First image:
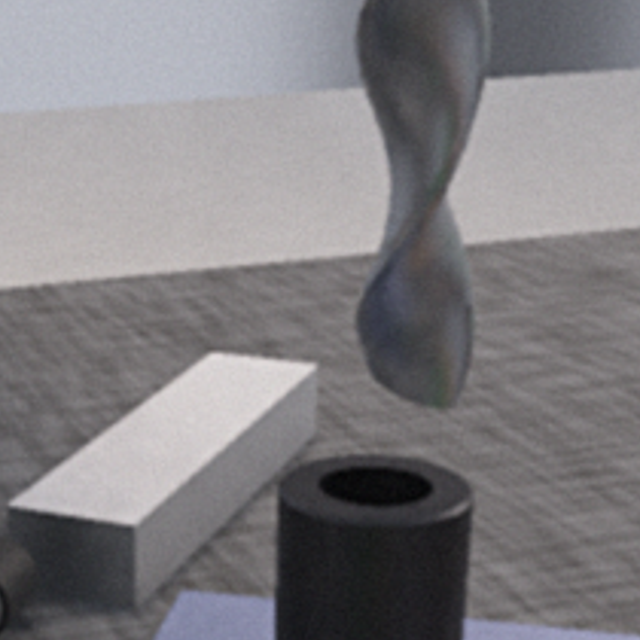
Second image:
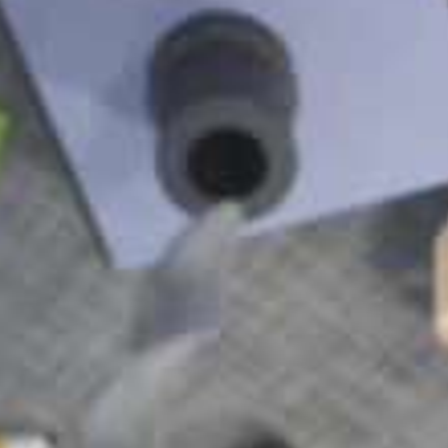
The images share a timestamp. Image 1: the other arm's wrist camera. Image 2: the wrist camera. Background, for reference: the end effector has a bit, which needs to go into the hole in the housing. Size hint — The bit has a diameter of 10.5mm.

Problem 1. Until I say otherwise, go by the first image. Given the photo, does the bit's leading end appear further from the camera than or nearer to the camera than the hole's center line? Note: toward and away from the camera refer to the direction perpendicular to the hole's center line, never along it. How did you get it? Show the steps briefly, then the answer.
The first image: leading end at (412, 383), hole at (375, 485)
The second image: leading end at (218, 233), hole at (227, 164)
Let g be the gap along the axis, d the offset away from the first image's camera, and s the offset to the right in the first image
s ≈ 2.9 mm
In the first image it looks 9.4 mm out along the axis: 0.93 g + 0.36 d = 9.4
In the second image it looks -1.5 mm across the axis (right is positive): 0.94 d + 0.35 s = -1.5
Solving: g = 11.1 mm, d = -2.7 mm
Final answer: Nearer
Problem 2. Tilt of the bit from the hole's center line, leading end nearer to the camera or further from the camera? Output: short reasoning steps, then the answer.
If it were straight, the bit would be seen about 72° from end-on
It's seen about 56° from end-on
Its tail end leans 72 - 56 = 16° nearer to the camera, so its leading end points further from the camera
Final answer: Further
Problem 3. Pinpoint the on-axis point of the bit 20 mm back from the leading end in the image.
(417, 187)
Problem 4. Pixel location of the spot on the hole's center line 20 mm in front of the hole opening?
(385, 280)
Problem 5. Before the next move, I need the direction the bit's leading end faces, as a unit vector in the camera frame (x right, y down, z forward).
[0.10, 0.78, 0.62]
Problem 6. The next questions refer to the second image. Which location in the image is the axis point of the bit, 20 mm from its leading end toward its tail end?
(170, 336)
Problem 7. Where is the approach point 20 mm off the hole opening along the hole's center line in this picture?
(231, 242)
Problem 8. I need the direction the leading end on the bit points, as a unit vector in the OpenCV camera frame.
[0.33, -0.65, 0.68]
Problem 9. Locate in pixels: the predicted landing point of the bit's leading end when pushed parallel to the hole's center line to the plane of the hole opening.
(216, 191)
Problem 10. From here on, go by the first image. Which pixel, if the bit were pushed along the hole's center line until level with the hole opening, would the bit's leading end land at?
(406, 497)
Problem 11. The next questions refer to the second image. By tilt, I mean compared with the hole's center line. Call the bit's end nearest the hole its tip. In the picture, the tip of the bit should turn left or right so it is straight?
left
